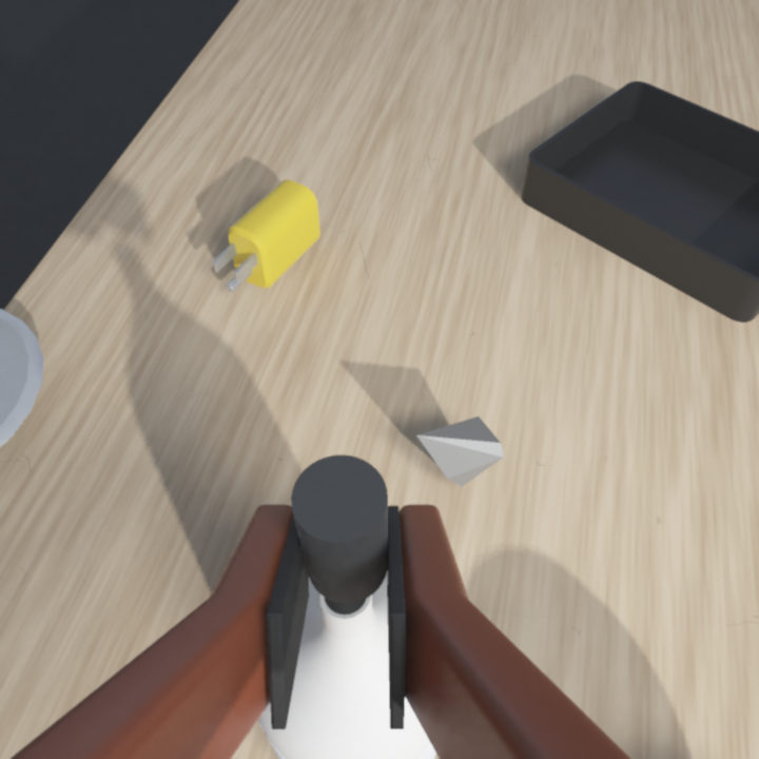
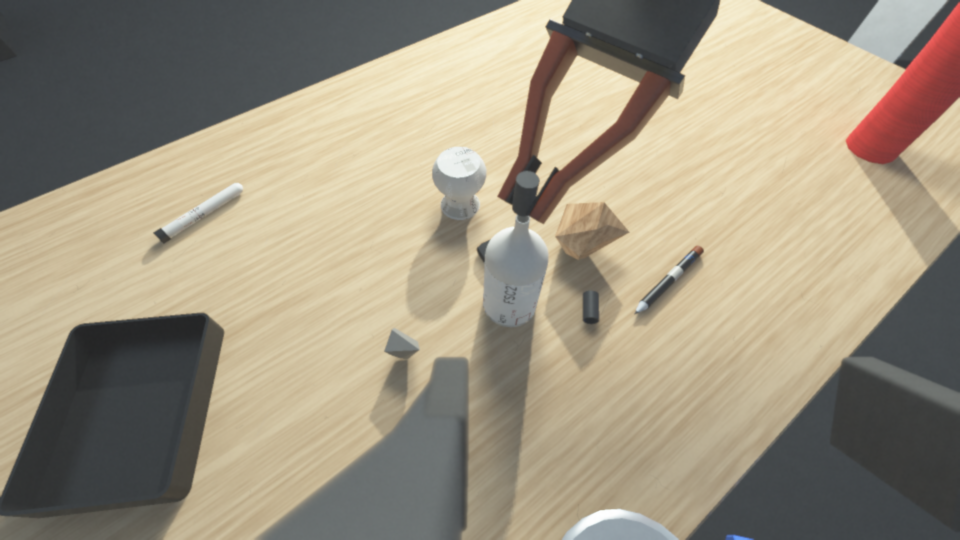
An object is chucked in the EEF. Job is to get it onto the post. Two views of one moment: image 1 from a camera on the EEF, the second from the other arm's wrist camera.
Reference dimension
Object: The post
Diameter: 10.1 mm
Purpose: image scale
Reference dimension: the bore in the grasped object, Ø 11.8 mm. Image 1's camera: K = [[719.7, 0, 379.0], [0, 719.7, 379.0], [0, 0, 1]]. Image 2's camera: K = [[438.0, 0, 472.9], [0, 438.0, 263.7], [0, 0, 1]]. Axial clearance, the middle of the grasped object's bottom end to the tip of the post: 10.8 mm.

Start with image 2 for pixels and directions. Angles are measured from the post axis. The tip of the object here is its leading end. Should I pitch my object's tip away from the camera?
Yes.
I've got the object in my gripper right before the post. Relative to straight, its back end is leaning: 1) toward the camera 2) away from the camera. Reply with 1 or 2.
2
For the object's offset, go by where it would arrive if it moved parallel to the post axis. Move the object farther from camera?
Yes
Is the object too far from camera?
No
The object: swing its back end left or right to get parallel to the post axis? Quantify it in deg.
left, 2 degrees
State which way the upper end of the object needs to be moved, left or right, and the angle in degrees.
Left, 2 degrees
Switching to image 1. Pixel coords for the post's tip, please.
x=345, y=593
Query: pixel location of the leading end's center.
x=347, y=564
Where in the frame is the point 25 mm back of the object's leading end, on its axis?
x=340, y=501
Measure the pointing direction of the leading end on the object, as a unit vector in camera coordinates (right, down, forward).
[0.01, 0.58, 0.81]
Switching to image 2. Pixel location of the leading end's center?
x=522, y=208
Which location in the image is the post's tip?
x=522, y=218
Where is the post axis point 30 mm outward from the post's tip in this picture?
x=527, y=188
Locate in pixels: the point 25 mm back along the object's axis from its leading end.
x=527, y=181
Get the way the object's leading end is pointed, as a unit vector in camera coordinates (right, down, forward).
[-0.04, 0.56, 0.83]
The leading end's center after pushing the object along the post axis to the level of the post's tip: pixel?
x=520, y=218
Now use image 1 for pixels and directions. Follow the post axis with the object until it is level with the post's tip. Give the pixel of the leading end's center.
x=349, y=587
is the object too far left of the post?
no
